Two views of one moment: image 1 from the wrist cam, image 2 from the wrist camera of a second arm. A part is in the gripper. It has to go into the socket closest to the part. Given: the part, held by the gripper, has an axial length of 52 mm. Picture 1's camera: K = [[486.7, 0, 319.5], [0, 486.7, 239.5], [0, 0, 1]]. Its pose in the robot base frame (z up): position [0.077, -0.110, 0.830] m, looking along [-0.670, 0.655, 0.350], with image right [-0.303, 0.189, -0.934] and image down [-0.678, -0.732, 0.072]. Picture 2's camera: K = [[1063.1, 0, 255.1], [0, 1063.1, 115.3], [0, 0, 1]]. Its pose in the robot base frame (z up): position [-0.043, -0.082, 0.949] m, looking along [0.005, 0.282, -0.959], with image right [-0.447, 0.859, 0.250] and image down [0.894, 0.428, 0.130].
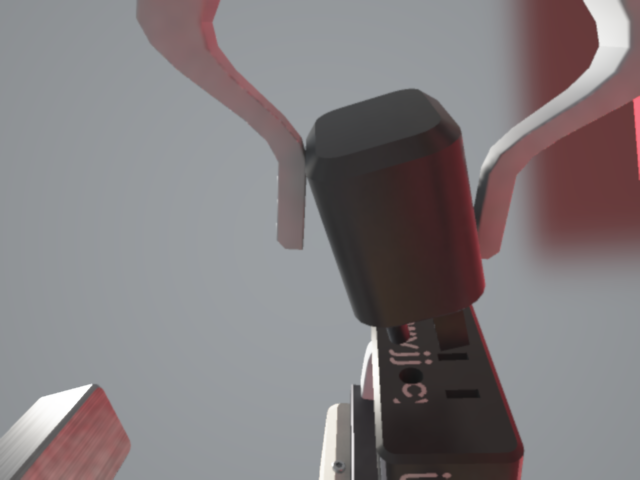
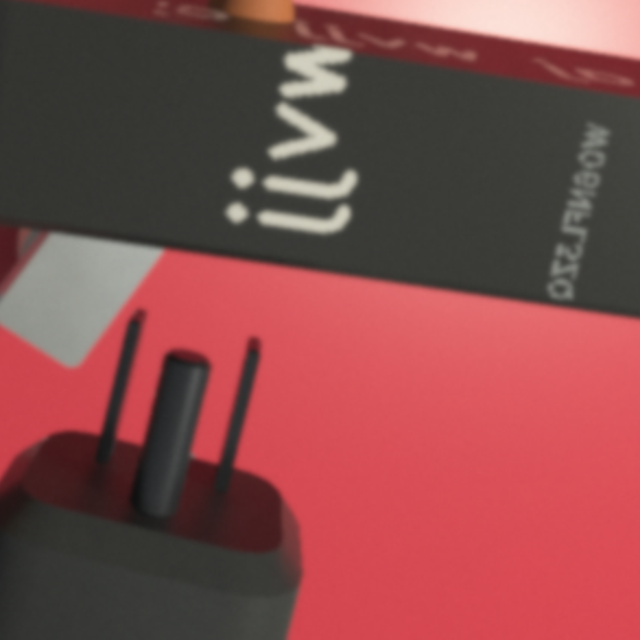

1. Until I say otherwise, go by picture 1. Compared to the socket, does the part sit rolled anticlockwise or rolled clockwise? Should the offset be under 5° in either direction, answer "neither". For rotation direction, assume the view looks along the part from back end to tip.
neither

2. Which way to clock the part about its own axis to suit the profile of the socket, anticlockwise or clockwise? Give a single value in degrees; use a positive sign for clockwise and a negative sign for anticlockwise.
+3.9

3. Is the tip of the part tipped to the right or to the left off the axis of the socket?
right

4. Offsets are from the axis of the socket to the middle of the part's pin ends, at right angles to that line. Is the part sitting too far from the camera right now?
No

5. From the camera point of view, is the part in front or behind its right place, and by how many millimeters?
In front, 1 mm

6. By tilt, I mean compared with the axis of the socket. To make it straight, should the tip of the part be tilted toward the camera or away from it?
The tip should be tilted 6.2° toward the camera.

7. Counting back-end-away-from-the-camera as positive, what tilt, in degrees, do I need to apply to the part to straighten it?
6.2 degrees

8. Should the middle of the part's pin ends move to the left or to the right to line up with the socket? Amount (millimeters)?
2 mm right

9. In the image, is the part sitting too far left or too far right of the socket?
Left
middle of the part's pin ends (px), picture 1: (425,332)
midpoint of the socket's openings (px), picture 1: (435,375)
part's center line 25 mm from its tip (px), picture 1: (403,243)
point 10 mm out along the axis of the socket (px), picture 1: (435,342)
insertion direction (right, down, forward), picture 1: [0.10, 0.89, 0.45]
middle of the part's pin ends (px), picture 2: (193,340)
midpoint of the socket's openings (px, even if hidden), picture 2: (218,209)
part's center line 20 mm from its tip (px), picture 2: (147,530)
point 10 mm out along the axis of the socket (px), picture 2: (203,301)
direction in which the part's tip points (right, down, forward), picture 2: [0.24, -0.97, -0.03]
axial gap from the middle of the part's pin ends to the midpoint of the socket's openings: 13 mm
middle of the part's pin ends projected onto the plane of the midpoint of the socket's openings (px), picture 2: (213,216)
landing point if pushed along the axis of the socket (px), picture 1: (425,376)
